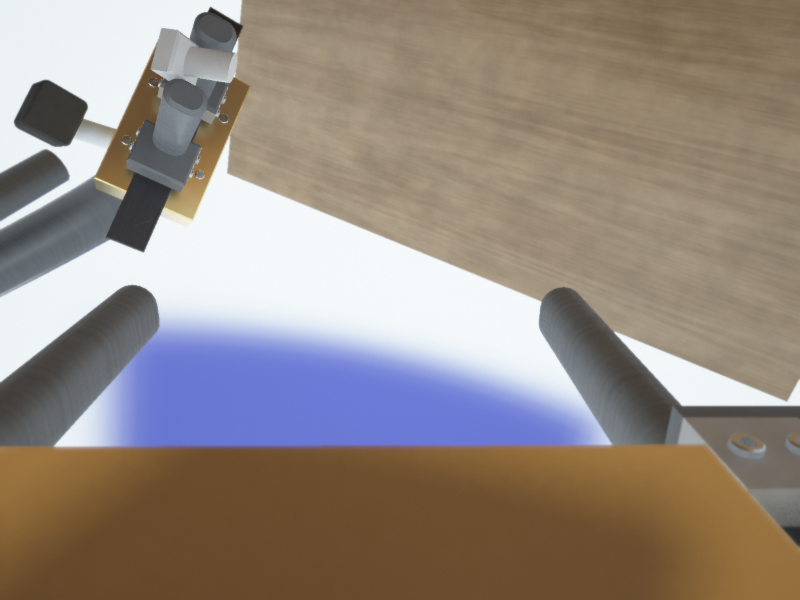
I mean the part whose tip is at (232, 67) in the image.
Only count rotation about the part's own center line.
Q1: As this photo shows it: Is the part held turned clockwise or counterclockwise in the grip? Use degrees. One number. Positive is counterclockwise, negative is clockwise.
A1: 10
